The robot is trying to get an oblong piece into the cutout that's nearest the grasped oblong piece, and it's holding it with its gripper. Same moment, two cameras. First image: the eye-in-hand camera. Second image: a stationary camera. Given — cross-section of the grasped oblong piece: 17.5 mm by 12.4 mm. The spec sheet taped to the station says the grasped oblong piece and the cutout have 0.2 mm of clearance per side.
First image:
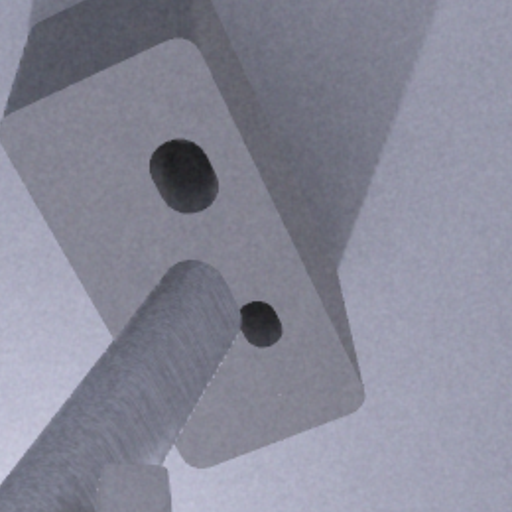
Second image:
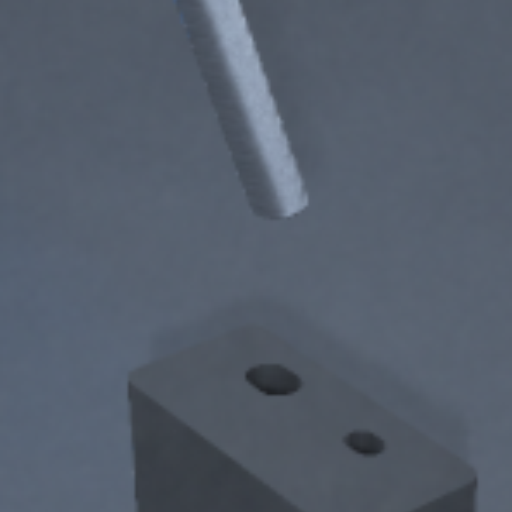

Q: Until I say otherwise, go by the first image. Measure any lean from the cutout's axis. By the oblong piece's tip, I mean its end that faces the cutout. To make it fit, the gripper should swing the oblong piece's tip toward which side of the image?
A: Left

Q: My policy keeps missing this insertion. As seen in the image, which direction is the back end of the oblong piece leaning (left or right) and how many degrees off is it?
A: Left, 16 degrees

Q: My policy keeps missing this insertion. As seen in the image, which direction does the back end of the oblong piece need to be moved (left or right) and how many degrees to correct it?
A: Right, 16 degrees

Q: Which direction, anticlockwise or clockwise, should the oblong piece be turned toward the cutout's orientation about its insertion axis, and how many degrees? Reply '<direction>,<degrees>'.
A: clockwise,3

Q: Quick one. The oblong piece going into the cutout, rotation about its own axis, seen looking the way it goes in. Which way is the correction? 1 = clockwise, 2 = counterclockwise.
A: 1

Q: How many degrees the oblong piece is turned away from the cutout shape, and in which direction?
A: 3° counterclockwise

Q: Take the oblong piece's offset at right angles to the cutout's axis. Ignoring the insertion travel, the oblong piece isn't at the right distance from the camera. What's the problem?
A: It's too far from the camera.

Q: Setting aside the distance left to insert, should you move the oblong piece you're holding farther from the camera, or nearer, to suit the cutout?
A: Nearer

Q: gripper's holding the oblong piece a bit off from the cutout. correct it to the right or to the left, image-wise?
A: to the left

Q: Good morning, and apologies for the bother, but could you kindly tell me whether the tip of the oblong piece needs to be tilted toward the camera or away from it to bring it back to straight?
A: Toward

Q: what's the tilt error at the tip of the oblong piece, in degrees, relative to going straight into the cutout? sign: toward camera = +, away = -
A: -6°

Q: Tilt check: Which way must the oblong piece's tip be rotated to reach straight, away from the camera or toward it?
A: The tip must be rotated 6° toward the camera.
